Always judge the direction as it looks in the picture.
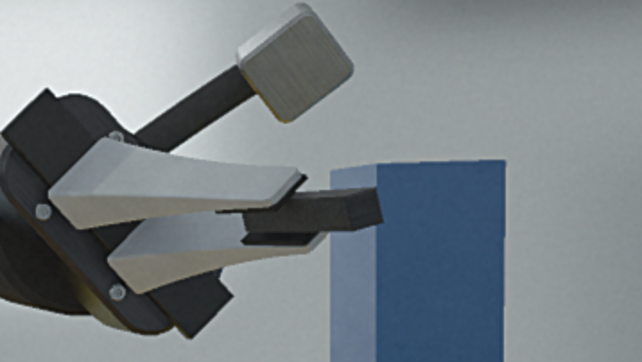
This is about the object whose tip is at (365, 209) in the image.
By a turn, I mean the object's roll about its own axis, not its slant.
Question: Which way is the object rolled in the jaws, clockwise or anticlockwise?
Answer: clockwise
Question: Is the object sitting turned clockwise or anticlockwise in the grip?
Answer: clockwise
